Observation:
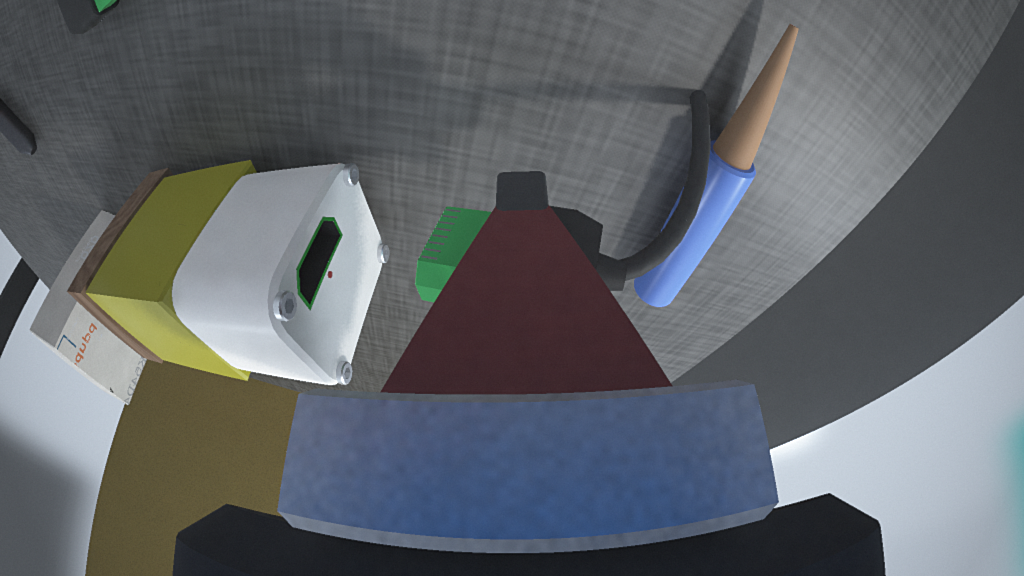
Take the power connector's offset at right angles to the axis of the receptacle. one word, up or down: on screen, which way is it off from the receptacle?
up

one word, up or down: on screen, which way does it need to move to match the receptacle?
down

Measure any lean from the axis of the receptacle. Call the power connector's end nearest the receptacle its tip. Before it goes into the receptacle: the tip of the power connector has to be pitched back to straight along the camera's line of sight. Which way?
Toward the lens

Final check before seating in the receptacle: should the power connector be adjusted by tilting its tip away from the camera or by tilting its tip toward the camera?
It should be adjusted by tilting its tip 7° toward the camera.

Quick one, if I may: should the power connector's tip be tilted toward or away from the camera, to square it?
Toward

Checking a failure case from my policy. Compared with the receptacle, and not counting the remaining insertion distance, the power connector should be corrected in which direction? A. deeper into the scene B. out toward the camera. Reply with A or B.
A

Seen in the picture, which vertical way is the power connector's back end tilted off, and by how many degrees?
Down, 7°

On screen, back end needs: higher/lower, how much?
Higher, 7°
